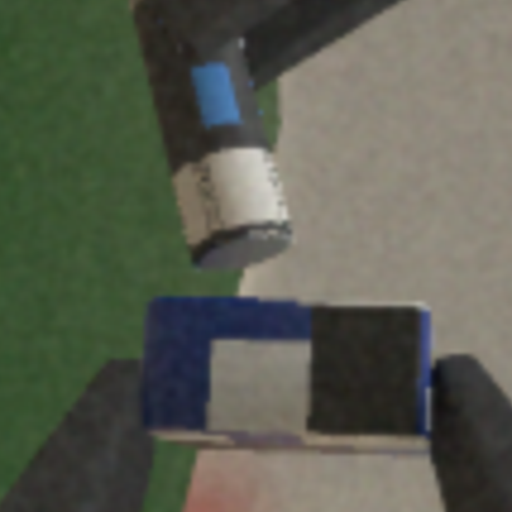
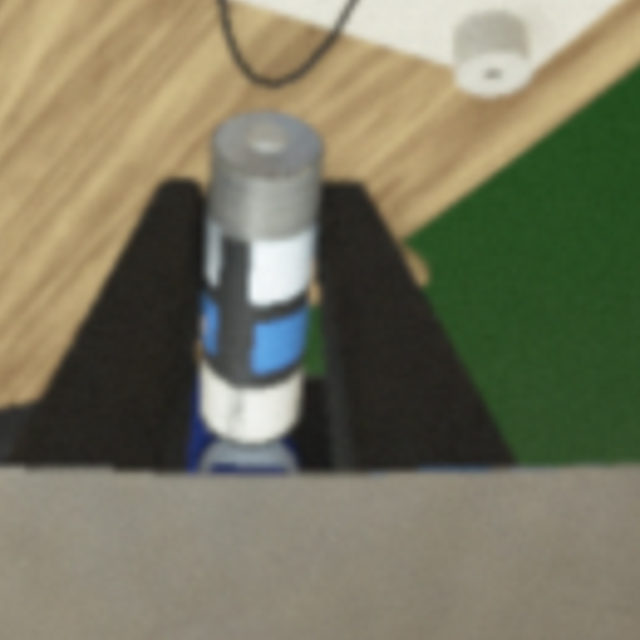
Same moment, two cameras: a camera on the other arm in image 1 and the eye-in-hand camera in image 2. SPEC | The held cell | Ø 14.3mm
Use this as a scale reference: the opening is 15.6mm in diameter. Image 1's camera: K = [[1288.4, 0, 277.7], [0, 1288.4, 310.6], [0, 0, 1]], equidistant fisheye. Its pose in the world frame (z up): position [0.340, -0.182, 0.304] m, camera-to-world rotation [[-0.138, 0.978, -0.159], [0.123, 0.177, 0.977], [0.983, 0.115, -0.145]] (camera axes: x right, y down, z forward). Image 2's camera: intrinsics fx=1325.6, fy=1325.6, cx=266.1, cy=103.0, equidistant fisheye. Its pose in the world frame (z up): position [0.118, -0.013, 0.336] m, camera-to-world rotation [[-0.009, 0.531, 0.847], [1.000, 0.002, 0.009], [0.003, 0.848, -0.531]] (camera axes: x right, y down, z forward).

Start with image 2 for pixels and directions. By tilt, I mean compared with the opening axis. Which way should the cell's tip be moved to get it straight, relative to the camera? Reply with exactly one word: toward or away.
away
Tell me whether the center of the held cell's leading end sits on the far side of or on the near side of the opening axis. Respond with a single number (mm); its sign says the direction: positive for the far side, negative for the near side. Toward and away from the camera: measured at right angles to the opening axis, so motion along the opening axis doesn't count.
5.1
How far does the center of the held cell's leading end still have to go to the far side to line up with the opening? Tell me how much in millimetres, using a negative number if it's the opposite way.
-5.1
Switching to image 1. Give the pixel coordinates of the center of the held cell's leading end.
(243, 253)
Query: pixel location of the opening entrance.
(278, 315)
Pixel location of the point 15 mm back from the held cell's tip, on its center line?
(218, 154)
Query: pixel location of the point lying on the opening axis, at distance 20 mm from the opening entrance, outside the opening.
(284, 171)
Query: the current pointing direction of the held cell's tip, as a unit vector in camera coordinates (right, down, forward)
[0.25, 0.94, -0.25]
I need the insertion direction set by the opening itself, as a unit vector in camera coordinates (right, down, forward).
[-0.05, 0.98, -0.17]
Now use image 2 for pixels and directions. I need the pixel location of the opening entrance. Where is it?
(247, 464)
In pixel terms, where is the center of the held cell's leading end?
(249, 412)
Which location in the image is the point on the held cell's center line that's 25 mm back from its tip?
(257, 290)
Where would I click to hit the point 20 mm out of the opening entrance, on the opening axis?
(247, 411)
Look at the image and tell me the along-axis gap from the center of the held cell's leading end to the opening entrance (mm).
8.4
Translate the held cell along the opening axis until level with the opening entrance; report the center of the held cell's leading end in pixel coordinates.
(249, 434)
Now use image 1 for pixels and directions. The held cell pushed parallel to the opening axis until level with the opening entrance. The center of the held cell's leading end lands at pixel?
(240, 314)
